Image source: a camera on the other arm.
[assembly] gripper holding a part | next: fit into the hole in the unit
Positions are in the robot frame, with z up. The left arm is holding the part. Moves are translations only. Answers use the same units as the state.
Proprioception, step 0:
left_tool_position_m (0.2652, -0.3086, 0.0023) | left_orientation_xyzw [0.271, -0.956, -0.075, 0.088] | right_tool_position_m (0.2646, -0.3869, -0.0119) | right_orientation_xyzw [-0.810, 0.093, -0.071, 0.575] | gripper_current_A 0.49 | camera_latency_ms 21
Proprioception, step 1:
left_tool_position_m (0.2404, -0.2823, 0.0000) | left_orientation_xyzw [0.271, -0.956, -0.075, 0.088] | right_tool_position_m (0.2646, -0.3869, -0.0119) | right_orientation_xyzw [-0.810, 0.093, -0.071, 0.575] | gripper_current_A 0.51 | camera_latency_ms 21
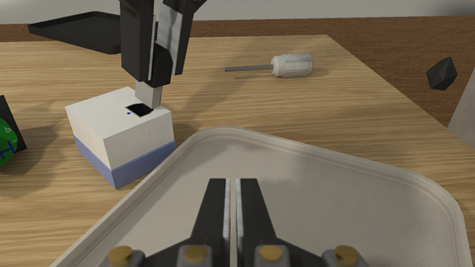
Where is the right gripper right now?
(0.2646, -0.3869, -0.0119)
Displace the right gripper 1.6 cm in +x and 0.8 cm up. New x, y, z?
(0.2806, -0.3869, -0.0039)
